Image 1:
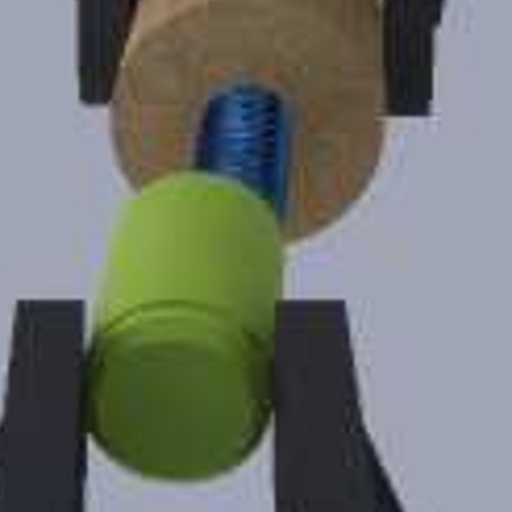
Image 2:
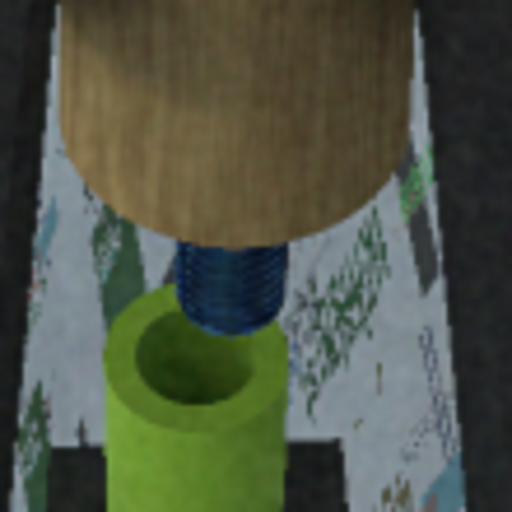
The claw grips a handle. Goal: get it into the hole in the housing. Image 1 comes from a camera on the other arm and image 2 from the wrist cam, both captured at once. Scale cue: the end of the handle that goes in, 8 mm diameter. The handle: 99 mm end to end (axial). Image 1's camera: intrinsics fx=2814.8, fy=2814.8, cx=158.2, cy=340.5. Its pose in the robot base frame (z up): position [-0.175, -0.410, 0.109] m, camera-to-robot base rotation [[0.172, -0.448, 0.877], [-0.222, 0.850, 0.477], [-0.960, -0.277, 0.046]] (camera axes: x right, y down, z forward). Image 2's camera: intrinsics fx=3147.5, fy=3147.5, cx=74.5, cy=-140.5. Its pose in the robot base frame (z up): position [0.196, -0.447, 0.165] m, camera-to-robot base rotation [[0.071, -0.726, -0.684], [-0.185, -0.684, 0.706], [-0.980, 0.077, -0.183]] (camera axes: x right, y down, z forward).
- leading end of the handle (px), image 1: (234, 228)
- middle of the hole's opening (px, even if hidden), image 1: (197, 252)
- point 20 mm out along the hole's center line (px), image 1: (214, 144)
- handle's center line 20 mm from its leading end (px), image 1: (247, 124)
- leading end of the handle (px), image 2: (231, 294)
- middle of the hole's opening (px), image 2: (196, 355)
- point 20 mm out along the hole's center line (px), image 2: (197, 175)
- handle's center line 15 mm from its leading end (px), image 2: (233, 156)
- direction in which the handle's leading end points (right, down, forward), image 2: [0.02, 0.71, 0.70]
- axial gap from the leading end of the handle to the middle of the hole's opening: 6.1 mm
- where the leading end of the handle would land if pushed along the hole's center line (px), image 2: (230, 346)
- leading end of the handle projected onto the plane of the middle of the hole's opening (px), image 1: (229, 263)
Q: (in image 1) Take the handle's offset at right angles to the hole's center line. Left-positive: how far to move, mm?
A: 2.5 mm
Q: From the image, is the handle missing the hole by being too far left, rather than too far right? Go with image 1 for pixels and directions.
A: No
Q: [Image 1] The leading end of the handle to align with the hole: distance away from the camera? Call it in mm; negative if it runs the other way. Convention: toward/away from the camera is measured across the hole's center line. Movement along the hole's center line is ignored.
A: -0.6
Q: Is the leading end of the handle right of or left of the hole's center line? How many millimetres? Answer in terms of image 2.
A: 2.4 mm right
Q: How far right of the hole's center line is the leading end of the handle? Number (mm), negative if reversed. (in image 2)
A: 2.4
